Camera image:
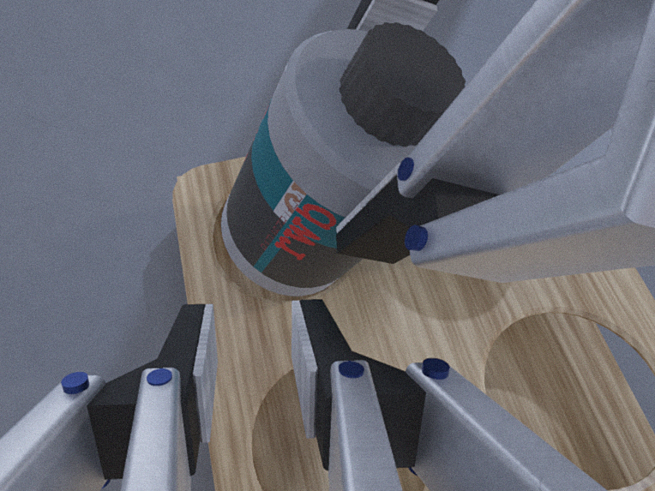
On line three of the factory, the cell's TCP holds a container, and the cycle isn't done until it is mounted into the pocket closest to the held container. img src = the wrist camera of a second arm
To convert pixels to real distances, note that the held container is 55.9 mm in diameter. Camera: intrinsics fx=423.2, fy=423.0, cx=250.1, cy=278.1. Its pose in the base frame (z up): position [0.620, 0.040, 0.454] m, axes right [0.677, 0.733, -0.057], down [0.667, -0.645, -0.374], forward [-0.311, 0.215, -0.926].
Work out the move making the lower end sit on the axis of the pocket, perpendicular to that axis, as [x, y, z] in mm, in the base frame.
[-4.6, 4.0, 0.0]
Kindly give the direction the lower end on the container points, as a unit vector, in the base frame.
[-0.22, -0.25, -0.94]
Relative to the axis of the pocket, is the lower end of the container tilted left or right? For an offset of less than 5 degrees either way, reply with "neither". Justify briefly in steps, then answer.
Lower end at (285, 234)
50 mm back along its center line: (341, 161)
If it were straight, that would be at (288, 158)
The difference has a component of 54.4 px right
At about 3.23 px/mm, that's 54.4 / 3.23 = 16.8 mm
Its back end leans asin(16.8 / 50) = 20° that way, so its lower end points left
So: Left
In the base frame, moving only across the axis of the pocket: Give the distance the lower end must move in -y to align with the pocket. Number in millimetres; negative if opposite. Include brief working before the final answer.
Move right ≈ -0.5 mm, along [0.72, 0.69, 0.00]
Move away from the camera ≈ 6.1 mm, along [-0.69, 0.72, 0.00]
y: -0.5 × 0.69 + 6.1 × 0.72 = 4.0 mm
So: -4.0
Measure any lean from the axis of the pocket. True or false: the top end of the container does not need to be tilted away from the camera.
True
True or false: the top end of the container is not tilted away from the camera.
False
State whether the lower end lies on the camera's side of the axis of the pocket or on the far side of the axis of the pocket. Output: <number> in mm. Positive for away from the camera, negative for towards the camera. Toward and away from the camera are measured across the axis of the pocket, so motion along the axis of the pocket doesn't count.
-6.1
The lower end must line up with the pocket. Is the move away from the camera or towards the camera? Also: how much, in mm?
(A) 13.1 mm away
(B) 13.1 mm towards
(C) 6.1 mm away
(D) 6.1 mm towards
C
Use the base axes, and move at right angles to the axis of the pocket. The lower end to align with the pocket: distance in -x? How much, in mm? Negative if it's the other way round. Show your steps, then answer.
Move right ≈ -0.5 mm, along [0.72, 0.69, 0.00]
Move away from the camera ≈ 6.1 mm, along [-0.69, 0.72, 0.00]
x: -0.5 × 0.72 + 6.1 × -0.69 = -4.6 mm
So: 4.6
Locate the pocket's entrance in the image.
(284, 232)
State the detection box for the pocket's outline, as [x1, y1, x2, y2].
[212, 172, 357, 299]
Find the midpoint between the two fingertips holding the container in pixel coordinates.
(359, 153)
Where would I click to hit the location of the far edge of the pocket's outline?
(286, 171)
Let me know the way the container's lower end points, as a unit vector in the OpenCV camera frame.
[-0.28, 0.37, 0.89]
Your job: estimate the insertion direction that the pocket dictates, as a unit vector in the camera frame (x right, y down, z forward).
[0.06, 0.37, 0.93]
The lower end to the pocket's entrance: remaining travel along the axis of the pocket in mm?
8.9 mm
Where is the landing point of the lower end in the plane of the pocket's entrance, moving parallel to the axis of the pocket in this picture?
(284, 244)
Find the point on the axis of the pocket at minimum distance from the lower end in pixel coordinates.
(284, 222)
